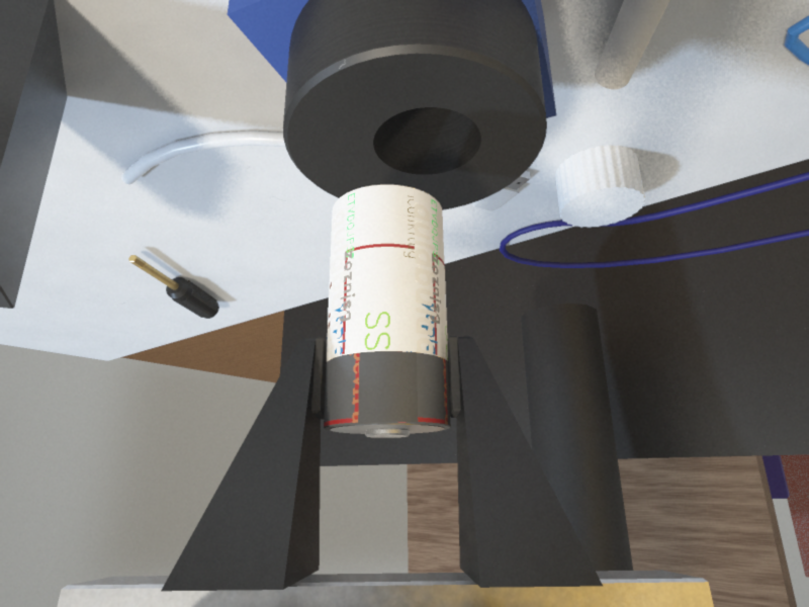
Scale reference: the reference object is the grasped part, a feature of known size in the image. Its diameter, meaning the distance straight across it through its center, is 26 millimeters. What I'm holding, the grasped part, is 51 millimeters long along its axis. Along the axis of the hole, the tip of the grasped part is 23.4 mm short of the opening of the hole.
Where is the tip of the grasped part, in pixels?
(387, 213)
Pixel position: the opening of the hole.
(427, 144)
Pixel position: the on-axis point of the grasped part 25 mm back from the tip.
(387, 313)
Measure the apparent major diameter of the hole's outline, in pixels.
108 px
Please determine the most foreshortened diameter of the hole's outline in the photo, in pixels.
67 px
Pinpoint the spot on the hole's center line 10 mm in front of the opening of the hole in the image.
(428, 177)
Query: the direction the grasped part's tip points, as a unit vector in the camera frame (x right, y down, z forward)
[-0.01, -0.95, 0.32]
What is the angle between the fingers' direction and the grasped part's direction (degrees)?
4.6°
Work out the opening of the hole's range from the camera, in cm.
13.9 cm
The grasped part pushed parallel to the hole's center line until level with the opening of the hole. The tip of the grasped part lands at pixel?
(387, 130)
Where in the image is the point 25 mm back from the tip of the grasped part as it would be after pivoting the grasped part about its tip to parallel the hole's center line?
(387, 313)
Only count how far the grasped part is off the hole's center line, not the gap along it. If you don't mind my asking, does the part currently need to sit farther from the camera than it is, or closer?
farther
